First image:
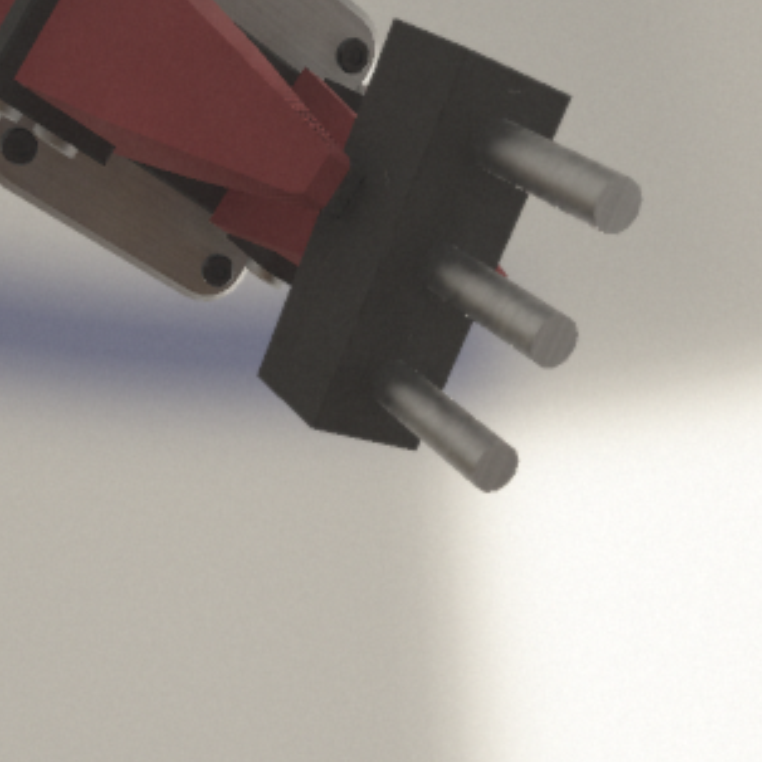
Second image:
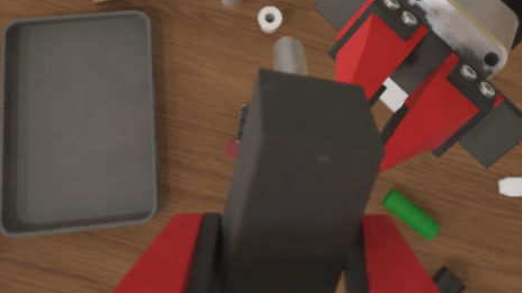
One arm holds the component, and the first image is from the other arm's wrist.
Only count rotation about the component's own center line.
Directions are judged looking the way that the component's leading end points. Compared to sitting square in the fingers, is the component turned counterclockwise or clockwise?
clockwise
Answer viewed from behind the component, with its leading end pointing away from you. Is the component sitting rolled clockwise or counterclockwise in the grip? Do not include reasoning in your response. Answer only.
clockwise
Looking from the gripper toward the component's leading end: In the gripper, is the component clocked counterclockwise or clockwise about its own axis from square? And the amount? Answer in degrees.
clockwise, 14°
